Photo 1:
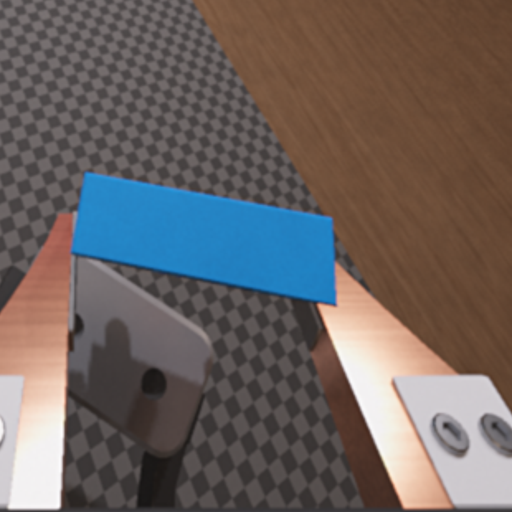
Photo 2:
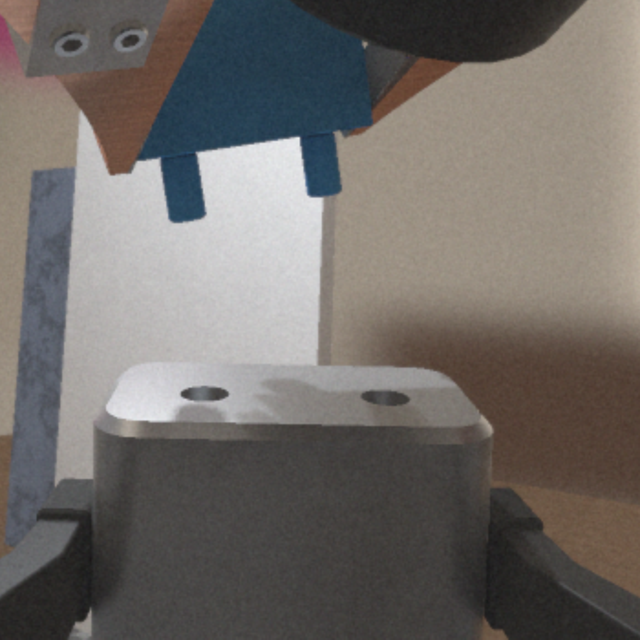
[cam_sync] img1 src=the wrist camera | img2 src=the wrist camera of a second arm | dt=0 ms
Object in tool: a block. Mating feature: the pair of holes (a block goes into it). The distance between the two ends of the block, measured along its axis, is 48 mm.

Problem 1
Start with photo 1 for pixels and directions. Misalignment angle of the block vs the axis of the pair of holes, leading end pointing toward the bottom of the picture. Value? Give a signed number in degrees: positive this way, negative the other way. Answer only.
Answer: 3
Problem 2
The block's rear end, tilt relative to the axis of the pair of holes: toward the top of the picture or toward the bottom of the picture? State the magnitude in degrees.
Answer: up, 3 deg
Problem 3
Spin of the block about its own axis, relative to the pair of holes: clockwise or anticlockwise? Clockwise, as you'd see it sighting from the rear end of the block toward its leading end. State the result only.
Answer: anticlockwise
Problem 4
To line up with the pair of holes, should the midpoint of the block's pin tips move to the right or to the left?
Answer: left
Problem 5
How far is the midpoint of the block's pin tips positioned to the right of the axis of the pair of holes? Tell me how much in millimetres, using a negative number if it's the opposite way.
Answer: 11
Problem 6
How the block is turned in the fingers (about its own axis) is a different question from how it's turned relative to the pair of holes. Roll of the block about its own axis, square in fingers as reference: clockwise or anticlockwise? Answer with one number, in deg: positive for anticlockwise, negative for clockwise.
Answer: -10
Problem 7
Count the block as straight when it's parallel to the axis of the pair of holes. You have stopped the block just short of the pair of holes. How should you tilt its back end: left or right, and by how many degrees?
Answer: Right, 9°
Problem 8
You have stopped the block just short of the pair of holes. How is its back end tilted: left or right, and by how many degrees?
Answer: Left, 9°
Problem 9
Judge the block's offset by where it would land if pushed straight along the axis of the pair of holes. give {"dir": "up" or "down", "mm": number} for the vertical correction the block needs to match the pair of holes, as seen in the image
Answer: {"dir": "down", "mm": 31}
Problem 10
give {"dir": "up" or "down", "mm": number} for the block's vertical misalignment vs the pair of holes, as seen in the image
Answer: {"dir": "up", "mm": 31}
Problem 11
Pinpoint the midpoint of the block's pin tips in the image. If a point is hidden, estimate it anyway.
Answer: (167, 245)
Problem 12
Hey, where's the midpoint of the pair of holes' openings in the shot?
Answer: (112, 355)
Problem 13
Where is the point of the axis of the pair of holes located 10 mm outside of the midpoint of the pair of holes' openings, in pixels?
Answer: (118, 364)
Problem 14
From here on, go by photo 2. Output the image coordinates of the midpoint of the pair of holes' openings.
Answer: (295, 395)
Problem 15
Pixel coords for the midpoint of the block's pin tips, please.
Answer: (258, 207)
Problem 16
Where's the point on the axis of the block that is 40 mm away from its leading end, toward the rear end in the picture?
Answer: (230, 6)
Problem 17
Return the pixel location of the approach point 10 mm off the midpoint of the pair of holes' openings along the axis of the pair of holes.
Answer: (296, 335)
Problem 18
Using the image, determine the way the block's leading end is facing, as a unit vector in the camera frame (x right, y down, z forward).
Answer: [0.14, 0.98, 0.11]
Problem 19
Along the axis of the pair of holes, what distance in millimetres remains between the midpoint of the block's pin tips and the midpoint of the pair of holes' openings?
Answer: 28 mm
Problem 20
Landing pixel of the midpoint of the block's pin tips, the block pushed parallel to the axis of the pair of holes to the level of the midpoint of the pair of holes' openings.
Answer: (255, 345)
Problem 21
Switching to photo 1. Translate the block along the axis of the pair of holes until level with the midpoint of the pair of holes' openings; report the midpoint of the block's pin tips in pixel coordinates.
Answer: (141, 242)
